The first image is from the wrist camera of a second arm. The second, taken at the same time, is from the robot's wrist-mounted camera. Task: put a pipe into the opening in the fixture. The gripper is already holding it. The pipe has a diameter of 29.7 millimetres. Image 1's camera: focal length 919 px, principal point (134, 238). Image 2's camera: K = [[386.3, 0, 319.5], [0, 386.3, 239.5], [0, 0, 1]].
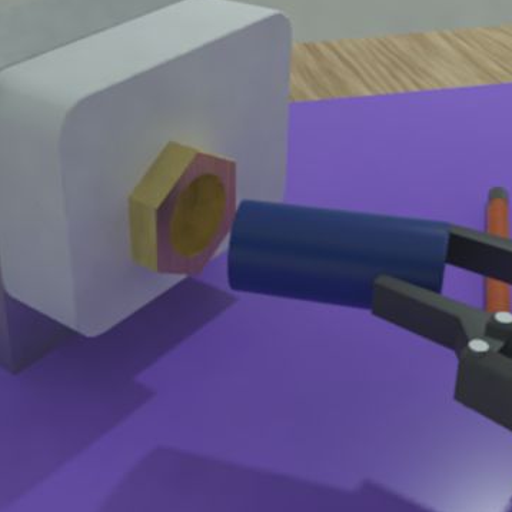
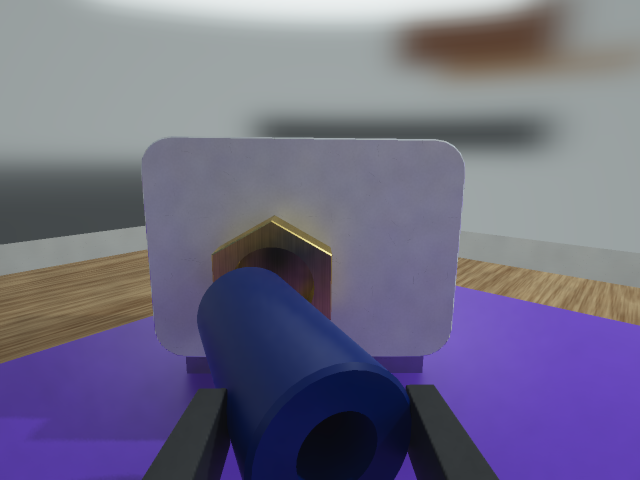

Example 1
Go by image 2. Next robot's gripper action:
Tilt the pipe's tail end 20.3° to the left and 8.7° away from the viewer, pivoting on its tip. Shift the pipe 5 mm to the right and 3 mm toward the viewer. Then guide it straight in.
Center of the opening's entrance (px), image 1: (198, 215)
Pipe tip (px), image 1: (239, 244)
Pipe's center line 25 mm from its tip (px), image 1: (317, 254)
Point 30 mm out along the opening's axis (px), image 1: (272, 244)
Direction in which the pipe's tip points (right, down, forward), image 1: [-0.94, -0.12, 0.33]
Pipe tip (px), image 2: (247, 314)
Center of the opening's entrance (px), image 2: (272, 288)
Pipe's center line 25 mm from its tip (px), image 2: (271, 349)
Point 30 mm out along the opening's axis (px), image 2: (262, 323)
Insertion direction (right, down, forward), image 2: [-0.02, -0.21, 0.98]
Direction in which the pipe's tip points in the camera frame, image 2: [-0.40, -0.18, 0.90]
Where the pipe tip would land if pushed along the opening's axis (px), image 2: (257, 290)
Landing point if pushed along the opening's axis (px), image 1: (188, 224)
